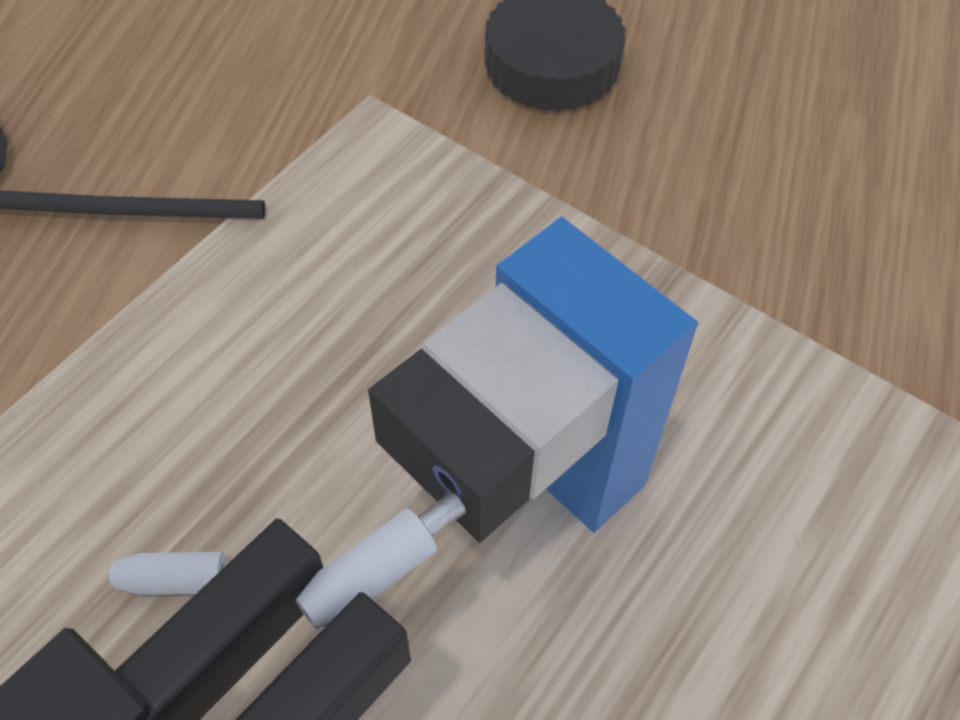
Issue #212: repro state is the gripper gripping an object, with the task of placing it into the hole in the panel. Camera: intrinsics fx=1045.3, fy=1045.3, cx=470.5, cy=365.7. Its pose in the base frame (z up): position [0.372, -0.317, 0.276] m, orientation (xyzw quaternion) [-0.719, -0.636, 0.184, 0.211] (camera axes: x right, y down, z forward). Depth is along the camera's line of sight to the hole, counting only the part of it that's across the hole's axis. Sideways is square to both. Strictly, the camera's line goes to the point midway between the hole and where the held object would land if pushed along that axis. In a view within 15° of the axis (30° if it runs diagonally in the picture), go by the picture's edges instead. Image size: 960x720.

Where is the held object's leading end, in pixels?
(460, 500)

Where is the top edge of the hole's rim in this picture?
(438, 472)

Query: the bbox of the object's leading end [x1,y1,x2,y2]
[455, 493, 466, 507]

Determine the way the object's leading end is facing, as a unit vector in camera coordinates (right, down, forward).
[0.77, -0.53, 0.35]

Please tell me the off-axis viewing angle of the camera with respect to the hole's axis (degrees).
73°

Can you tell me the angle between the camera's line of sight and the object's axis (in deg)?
74°

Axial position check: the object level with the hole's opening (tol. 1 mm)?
Yes

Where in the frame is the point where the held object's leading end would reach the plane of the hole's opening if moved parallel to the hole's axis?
(461, 499)

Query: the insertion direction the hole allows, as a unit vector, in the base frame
[-0.59, 0.81, 0.00]

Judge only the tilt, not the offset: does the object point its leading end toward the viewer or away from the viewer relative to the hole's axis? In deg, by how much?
Toward, 1°

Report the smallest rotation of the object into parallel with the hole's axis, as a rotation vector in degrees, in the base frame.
[0, 0, 4]

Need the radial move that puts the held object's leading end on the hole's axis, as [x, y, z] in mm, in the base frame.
[-3.6, -2.6, 1.6]

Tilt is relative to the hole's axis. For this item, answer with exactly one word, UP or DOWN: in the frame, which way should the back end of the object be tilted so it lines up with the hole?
DOWN

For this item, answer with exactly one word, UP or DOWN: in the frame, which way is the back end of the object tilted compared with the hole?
UP

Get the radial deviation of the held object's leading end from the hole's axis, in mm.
4.7 mm

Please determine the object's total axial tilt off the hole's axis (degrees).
4°
